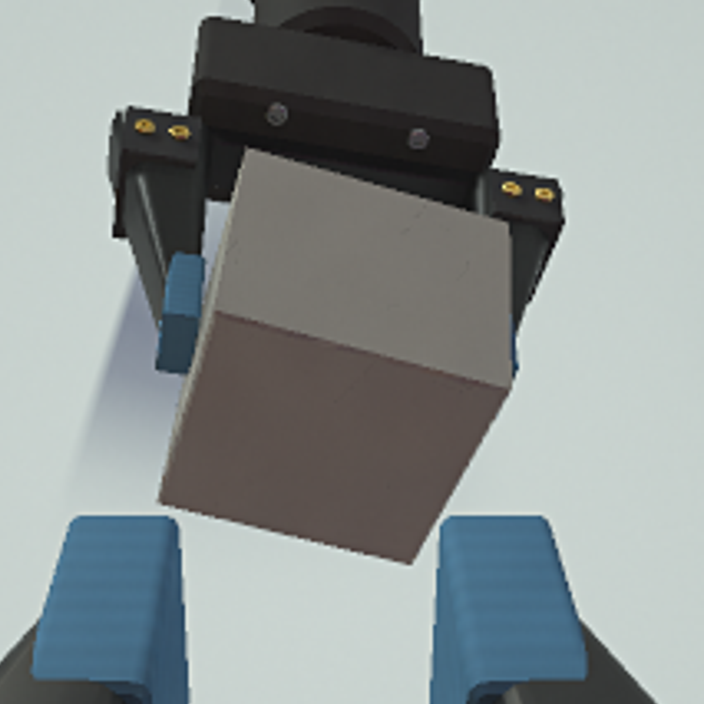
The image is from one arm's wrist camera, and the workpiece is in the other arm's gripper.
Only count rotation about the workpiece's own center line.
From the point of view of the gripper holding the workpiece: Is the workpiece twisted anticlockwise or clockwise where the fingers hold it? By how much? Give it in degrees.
4 degrees anticlockwise

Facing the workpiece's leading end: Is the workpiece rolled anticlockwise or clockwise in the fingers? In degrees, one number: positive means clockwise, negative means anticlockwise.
+4

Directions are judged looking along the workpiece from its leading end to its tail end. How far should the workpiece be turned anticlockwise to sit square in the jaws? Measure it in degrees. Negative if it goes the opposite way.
+4
